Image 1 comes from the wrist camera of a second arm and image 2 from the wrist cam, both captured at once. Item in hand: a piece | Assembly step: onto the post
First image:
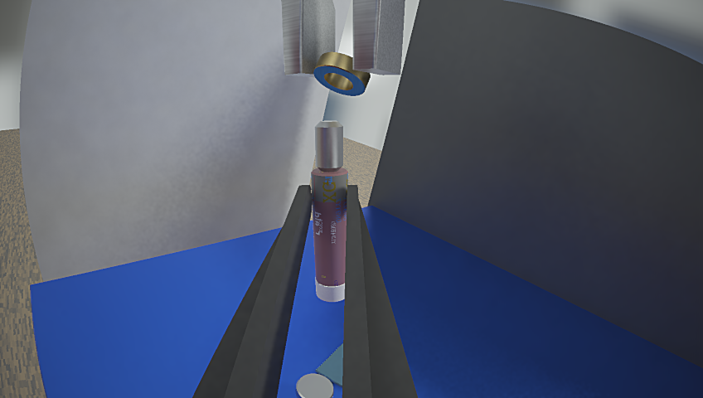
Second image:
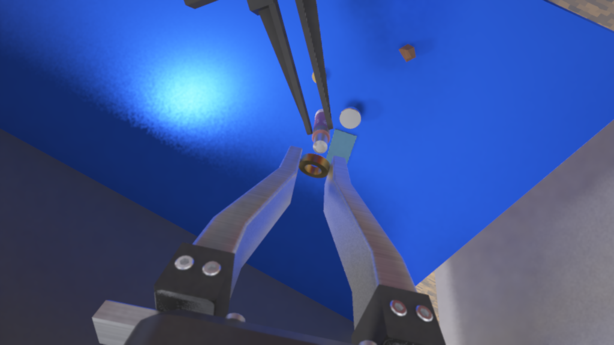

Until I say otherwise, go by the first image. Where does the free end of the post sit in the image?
[328, 121]

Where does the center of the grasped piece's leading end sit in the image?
[338, 81]

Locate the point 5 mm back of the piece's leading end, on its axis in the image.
[343, 70]

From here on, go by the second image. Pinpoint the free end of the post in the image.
[320, 148]

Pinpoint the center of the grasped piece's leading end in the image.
[315, 162]

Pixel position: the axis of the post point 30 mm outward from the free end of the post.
[318, 169]

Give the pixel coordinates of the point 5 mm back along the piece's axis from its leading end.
[313, 168]

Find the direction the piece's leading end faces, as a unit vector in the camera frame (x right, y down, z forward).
[0.29, -0.82, 0.50]

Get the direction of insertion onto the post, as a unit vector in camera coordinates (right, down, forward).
[0.08, -0.48, 0.87]

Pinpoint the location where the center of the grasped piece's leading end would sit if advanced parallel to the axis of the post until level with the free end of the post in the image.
[316, 153]

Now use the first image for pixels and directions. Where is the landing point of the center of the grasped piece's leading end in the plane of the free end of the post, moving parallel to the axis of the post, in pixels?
[338, 120]

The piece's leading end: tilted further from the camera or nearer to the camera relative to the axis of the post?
Nearer

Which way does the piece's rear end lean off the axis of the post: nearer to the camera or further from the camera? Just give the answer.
Further

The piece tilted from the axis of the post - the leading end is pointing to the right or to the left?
Left

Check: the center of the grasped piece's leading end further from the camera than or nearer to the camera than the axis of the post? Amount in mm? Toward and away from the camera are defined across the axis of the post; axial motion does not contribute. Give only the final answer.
2.7 mm further

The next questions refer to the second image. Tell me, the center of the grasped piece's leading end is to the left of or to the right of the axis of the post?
Left

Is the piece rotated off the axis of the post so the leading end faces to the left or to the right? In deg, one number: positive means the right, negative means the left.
11

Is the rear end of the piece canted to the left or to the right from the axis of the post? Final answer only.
Left

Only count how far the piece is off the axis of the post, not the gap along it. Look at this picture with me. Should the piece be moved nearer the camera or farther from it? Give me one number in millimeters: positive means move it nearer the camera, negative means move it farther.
+3.9 mm

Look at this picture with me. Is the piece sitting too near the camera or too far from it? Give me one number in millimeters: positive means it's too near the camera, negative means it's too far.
-3.9 mm
